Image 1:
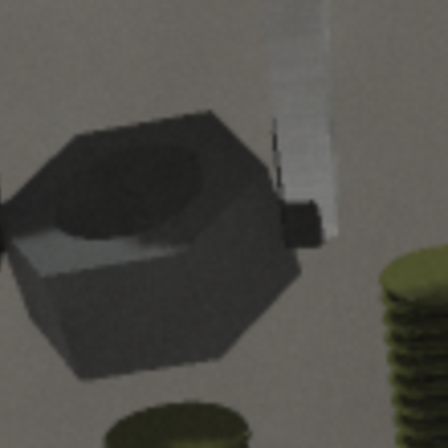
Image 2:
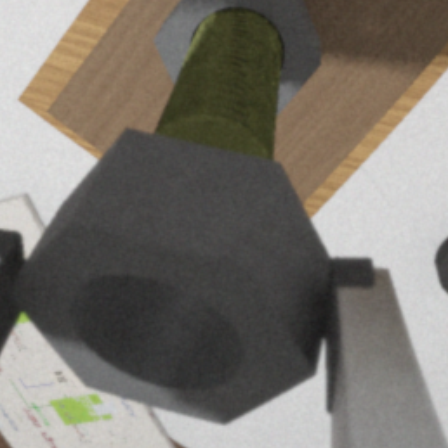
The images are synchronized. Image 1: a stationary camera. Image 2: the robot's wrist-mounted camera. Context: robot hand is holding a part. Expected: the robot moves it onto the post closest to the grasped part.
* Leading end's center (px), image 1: [165, 297]
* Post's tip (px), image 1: [175, 430]
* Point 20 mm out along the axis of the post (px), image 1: [157, 289]
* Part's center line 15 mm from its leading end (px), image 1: [132, 204]
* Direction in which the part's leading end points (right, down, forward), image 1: [0.28, 0.81, 0.52]
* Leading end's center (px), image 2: [195, 237]
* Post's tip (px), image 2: [206, 175]
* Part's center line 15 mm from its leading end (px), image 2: [159, 324]
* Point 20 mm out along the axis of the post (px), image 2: [188, 247]
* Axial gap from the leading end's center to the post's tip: 18.5 mm
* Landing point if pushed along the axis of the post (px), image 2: [211, 171]
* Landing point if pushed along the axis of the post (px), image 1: [181, 427]

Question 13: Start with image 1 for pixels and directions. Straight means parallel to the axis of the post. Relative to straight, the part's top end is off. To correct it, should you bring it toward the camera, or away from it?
away

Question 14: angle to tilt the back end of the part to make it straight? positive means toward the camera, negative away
-12°

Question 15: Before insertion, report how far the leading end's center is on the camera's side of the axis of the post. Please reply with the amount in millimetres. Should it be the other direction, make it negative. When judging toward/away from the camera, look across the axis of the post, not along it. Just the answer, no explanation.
-0.5

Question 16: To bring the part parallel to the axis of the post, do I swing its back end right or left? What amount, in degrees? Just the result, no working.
Right, 10°

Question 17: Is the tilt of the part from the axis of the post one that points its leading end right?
Yes

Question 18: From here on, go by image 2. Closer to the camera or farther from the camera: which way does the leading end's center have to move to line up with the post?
Farther

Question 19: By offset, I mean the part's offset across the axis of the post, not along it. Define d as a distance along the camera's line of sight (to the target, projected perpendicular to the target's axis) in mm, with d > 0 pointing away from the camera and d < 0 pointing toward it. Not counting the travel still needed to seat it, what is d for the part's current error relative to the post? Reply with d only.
-0.8

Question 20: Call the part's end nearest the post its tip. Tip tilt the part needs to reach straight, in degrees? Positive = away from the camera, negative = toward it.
+14°

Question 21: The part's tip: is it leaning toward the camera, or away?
toward
